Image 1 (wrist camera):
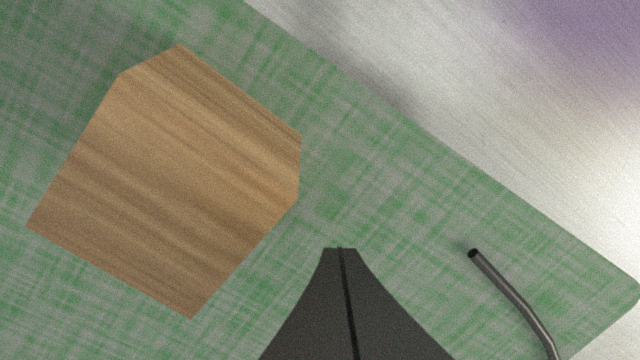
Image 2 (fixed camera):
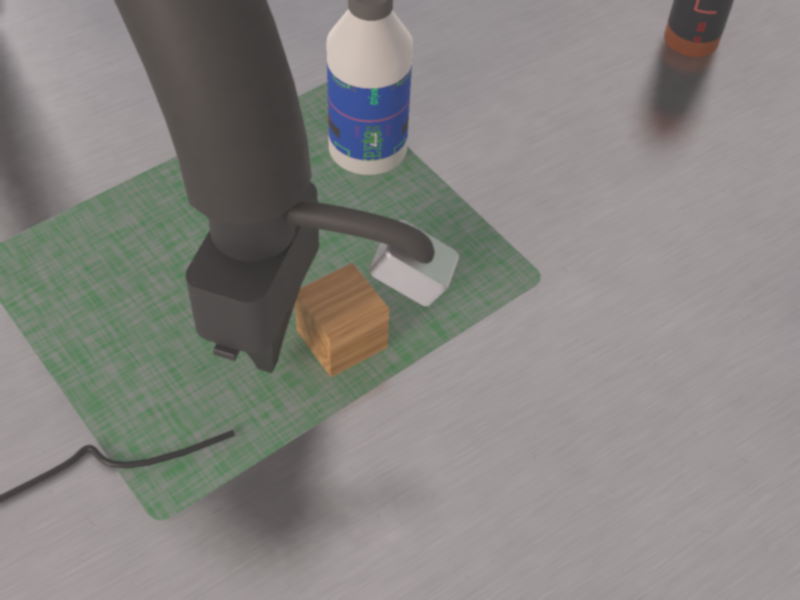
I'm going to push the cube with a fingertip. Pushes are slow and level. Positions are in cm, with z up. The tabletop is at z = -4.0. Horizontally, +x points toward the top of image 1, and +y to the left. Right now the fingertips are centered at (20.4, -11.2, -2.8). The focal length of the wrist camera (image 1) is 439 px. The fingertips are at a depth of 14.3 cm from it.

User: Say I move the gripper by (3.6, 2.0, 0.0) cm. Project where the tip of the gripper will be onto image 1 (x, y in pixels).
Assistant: (271, 154)

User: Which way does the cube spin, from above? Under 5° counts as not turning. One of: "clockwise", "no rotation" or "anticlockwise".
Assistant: anticlockwise
